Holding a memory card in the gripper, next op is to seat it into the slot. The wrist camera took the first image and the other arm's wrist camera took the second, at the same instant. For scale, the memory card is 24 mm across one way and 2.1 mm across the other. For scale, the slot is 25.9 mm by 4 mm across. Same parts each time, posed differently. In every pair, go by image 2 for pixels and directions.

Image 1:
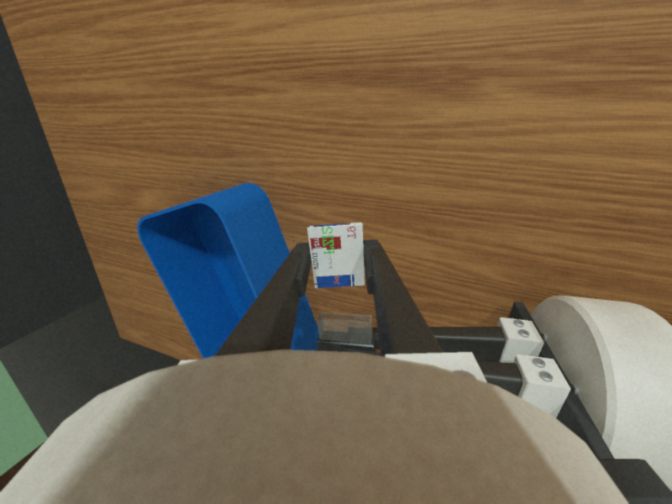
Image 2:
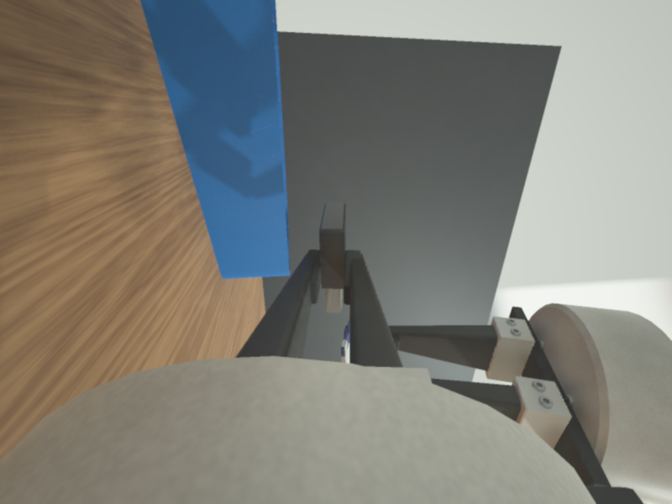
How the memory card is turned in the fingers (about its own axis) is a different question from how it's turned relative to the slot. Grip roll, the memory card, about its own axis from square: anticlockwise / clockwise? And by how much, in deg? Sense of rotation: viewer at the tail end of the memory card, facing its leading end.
Anticlockwise, 1 deg

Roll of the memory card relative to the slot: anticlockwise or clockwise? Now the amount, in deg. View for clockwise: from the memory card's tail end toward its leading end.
Anticlockwise, 11 deg

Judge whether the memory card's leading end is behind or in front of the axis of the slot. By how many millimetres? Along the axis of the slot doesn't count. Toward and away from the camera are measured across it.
0.0 mm
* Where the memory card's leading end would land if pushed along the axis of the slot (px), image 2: (347, 294)

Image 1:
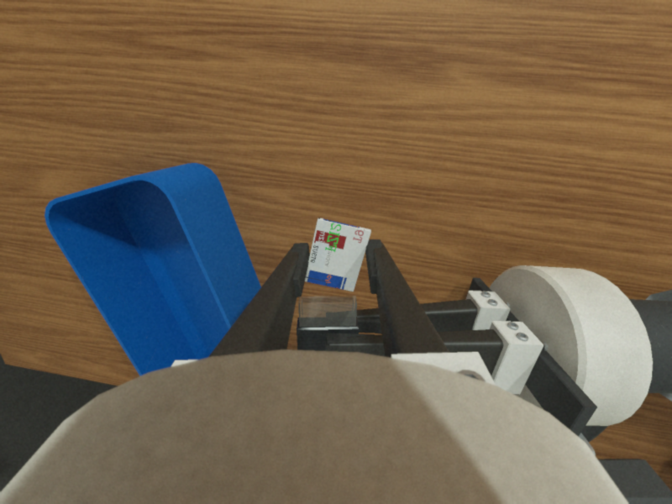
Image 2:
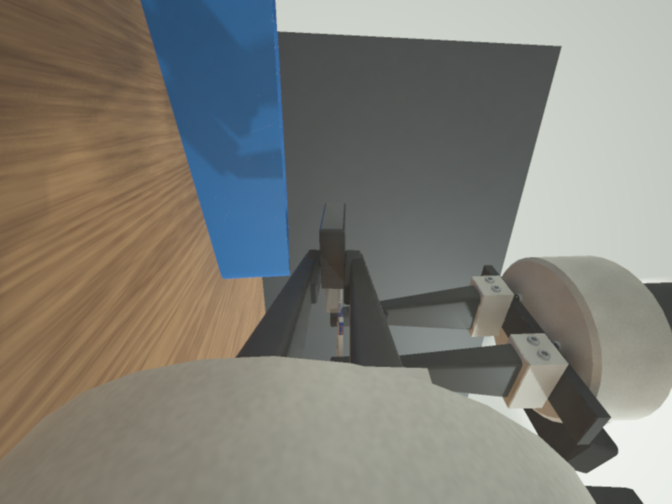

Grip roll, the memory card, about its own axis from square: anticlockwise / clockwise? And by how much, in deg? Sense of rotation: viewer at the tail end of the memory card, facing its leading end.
0 deg

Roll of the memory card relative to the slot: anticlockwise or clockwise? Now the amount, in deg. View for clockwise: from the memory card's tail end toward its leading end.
Clockwise, 4 deg

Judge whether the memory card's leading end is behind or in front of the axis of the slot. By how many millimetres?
In front, 0.7 mm
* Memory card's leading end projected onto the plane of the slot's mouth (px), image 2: (340, 294)
